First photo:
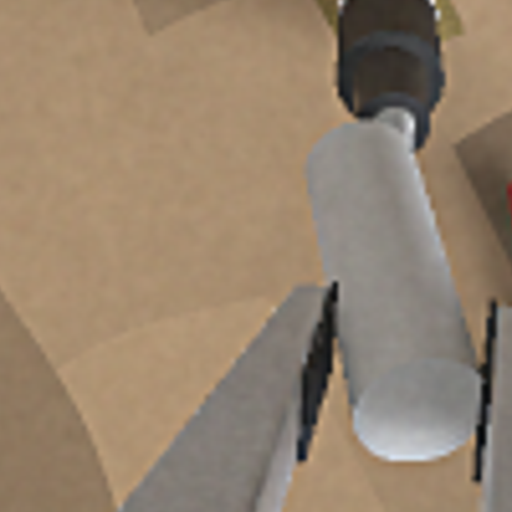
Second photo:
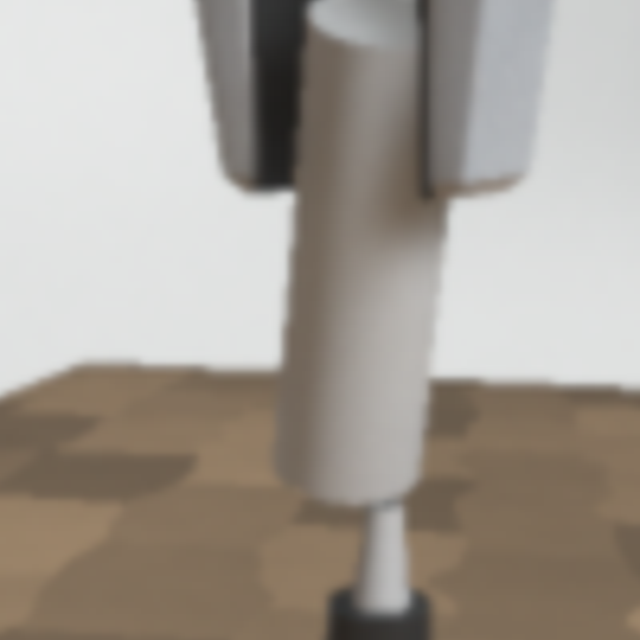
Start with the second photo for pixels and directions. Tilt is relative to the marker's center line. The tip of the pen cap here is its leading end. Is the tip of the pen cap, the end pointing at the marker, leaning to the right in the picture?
No
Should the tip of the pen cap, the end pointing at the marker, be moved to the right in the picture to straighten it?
Yes
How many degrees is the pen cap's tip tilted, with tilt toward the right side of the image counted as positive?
-3.3°
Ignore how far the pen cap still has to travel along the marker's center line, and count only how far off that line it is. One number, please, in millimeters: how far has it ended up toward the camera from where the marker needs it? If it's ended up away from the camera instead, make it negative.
-3 mm
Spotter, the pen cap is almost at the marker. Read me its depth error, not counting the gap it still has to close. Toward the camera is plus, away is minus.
-3 mm
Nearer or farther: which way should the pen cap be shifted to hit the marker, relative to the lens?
Nearer
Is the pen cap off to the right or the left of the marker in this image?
The left
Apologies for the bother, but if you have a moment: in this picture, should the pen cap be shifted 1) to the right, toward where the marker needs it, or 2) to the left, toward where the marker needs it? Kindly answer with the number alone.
1
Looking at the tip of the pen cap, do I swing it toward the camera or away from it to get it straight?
Toward
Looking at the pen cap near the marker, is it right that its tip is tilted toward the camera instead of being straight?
No
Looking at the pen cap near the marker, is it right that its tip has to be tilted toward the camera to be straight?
Yes
